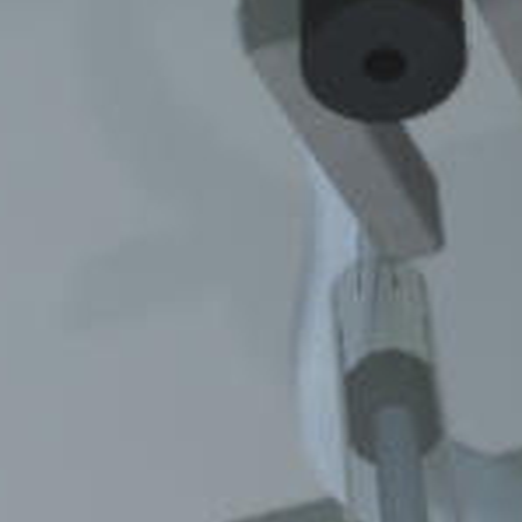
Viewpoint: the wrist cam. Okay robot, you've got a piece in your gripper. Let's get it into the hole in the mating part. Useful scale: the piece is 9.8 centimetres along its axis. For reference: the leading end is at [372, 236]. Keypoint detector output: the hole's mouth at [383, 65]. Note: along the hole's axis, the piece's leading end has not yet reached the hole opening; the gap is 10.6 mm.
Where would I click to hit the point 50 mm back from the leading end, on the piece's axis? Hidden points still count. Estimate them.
[401, 494]
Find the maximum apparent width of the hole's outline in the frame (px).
46 px
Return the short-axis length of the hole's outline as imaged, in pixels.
34 px
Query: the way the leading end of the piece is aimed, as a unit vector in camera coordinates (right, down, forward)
[0.02, -0.53, 0.85]
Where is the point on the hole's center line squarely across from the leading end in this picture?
[387, 143]
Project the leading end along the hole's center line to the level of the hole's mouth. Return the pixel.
[369, 158]
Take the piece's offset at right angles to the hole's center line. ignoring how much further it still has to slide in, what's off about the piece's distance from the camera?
it's too far
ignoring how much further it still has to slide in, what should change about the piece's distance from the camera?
make it closer
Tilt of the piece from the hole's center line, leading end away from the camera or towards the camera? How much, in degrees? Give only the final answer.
away, 22°
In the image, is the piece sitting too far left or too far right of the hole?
Left
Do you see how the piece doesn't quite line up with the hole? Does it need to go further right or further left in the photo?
It needs to go further right.
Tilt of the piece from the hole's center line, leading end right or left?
left
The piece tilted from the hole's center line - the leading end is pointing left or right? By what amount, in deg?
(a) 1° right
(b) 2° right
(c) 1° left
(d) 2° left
d
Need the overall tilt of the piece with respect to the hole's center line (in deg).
22°
